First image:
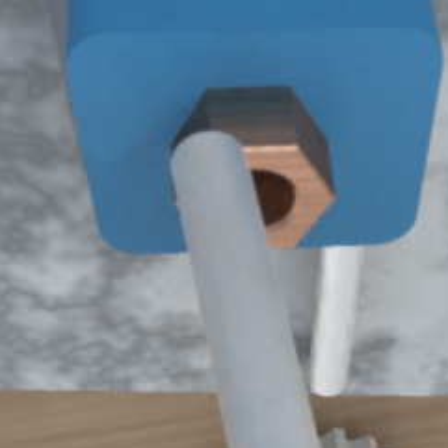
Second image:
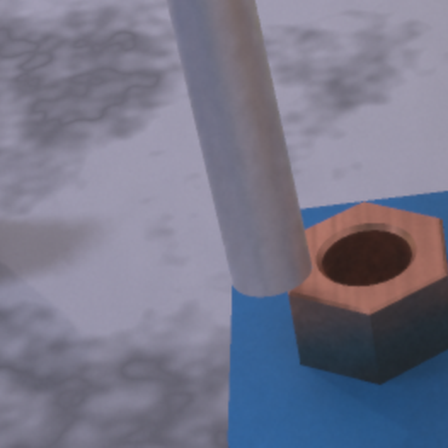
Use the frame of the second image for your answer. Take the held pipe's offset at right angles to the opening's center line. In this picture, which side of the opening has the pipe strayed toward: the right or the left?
It has strayed toward the left.
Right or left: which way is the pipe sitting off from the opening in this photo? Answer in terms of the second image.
left
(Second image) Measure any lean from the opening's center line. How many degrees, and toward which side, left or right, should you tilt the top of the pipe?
2 degrees, right
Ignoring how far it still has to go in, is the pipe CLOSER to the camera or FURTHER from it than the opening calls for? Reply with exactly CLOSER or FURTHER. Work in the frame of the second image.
CLOSER
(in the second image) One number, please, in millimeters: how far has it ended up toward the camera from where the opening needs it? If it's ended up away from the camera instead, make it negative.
+5.5 mm
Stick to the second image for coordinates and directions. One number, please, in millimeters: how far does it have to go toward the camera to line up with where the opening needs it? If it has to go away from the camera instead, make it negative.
-5.5 mm
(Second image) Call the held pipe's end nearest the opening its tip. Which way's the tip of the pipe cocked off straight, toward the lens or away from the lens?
Toward
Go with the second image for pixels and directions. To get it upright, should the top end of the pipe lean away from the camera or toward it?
toward
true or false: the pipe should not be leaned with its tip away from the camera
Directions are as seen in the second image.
false
